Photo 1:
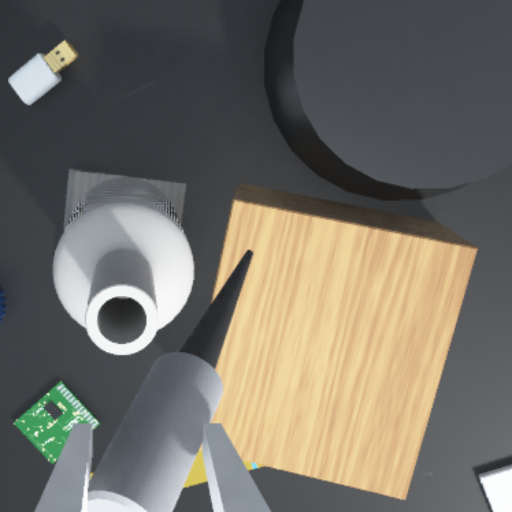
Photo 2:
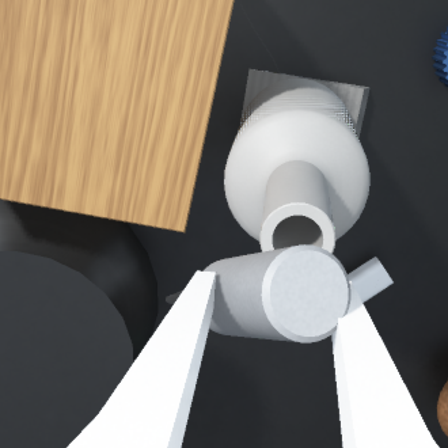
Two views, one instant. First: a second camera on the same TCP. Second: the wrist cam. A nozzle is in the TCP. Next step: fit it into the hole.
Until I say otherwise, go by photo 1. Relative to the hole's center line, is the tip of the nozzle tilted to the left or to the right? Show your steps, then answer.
Tip at [249, 252]
50 mm back along its center line: [187, 380]
If it were straight, that would be at [287, 301]
The difference has a component of 92.2 px to the left
At about 4.88 px/mm, that's 92.2 / 4.88 = 18.9 mm
Its back end leans asin(18.9 / 50) = 22° that way, so its tip points to the right
Answer: right

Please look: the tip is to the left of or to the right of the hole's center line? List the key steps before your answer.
Tip at [249, 252], hole at [121, 320]
Gap along the axis ≈ 1.5 mm
Pushed straight in, it lands at [248, 251]
Its miss has a component of 125.9 px to the right
Scale that way ≈ 3.79 px/mm
Offset = 125.9 / 3.79 = 33.2 mm
Answer: right

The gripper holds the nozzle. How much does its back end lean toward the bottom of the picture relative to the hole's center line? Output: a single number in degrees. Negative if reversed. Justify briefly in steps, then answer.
Tip at [249, 252]
50 mm back along its center line: [187, 380]
If it were straight, that would be at [287, 301]
The difference has a component of 90.7 px toward the bottom of the picture
At about 4.66 px/mm, that's 90.7 / 4.66 = 19.5 mm
Its back end leans asin(19.5 / 50) = 23° that way, so its tip points toward the top of the picture
Answer: 23

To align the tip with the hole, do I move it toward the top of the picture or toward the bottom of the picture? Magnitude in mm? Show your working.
Tip at [249, 252], hole at [121, 320]
Gap along the axis ≈ 1.5 mm
Pushed straight in, it lands at [248, 251]
Its miss has a component of 68.5 px toward the top of the picture
Scale that way ≈ 3.68 px/mm
Offset = 68.5 / 3.68 = 18.6 mm
Answer: down, 18.6 mm
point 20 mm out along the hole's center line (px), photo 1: [121, 343]
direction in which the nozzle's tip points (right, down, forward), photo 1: [0.38, -0.56, 0.74]
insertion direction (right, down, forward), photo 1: [0.00, -0.22, 0.98]
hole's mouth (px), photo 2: [297, 239]
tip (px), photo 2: [168, 299]
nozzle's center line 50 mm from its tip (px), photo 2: [230, 297]
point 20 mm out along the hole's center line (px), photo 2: [298, 266]
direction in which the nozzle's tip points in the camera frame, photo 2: [-0.35, 0.02, 0.94]
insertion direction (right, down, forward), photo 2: [0.05, -0.37, 0.93]
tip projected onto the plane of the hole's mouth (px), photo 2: [169, 297]
